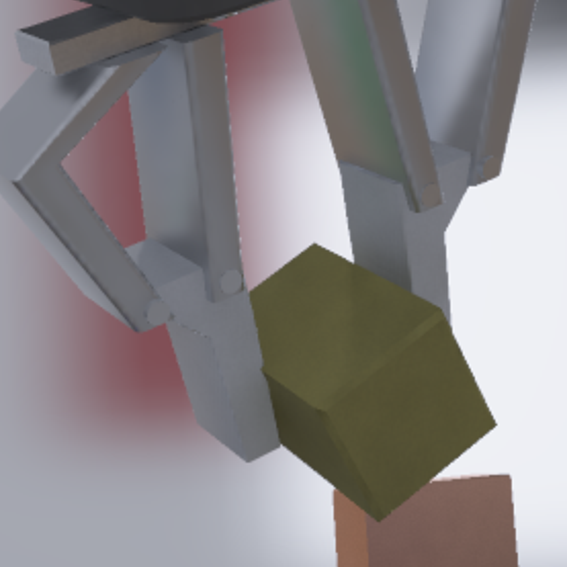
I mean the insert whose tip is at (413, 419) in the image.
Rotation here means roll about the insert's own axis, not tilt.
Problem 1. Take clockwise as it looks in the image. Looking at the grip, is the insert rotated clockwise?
No
